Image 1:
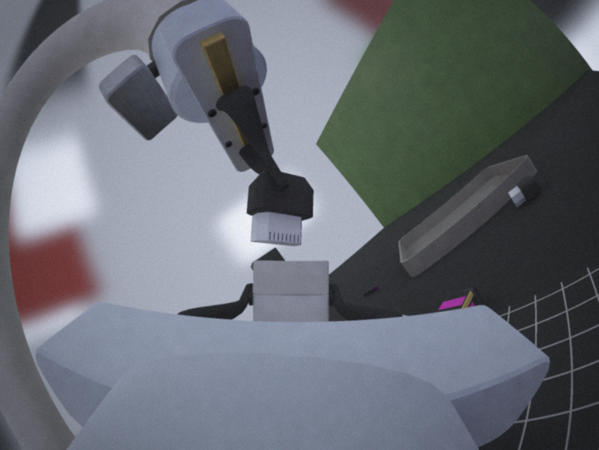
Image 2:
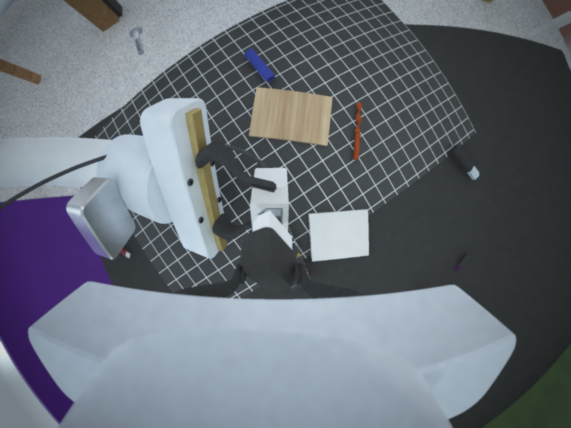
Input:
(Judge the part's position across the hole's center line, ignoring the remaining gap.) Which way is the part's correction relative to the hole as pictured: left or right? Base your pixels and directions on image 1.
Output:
Right
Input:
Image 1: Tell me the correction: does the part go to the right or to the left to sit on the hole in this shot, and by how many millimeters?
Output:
To the right, 6 millimeters
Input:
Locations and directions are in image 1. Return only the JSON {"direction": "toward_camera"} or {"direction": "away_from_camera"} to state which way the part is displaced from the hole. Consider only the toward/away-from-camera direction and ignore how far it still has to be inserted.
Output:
{"direction": "away_from_camera"}
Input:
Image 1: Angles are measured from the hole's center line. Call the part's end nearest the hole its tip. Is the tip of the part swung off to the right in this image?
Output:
No.
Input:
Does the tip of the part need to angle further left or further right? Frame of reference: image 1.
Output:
Further right
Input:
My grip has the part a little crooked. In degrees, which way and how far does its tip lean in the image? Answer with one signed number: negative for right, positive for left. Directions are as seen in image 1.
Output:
2°
